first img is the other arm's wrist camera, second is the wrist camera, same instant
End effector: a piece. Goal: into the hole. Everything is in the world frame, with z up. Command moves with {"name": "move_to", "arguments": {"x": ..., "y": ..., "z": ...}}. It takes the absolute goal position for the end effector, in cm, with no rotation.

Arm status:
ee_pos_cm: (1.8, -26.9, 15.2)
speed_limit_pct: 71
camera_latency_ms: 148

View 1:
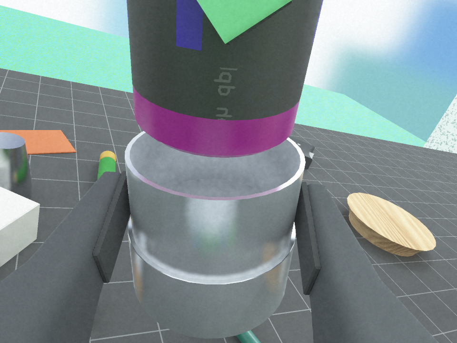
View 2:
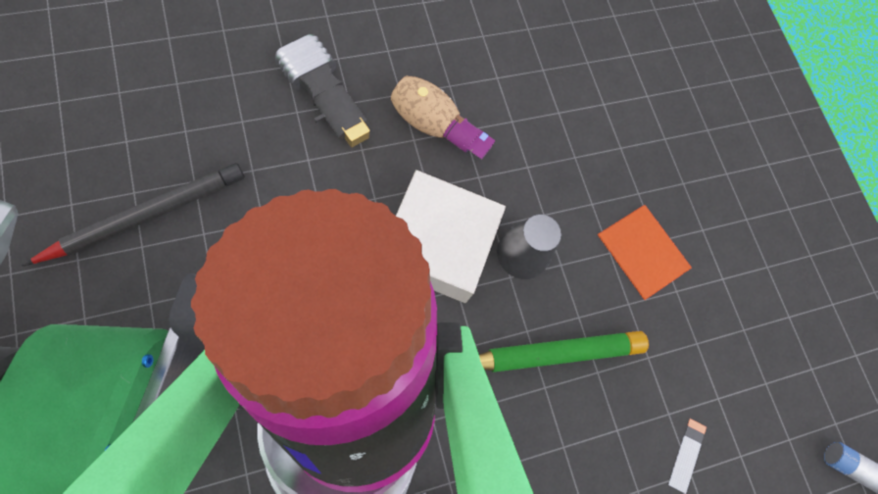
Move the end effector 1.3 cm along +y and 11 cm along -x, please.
{"name": "move_to", "arguments": {"x": -9.2, "y": -25.6, "z": 15.2}}
